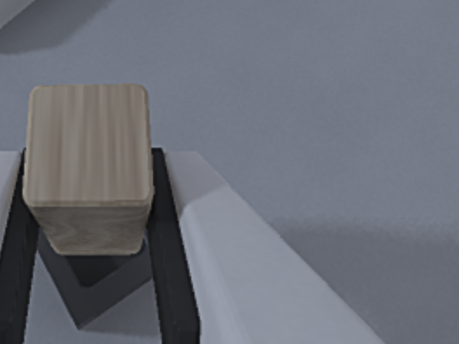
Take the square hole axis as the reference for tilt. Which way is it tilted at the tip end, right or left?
right
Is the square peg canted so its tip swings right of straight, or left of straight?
Right
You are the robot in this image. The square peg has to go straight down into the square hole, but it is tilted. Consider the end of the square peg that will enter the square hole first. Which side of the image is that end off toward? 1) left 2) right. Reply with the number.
2
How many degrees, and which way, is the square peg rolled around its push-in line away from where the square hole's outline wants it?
31.3° clockwise.
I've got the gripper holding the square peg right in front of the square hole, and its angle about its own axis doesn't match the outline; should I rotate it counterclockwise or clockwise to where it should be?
Rotate it 31.3° counterclockwise.
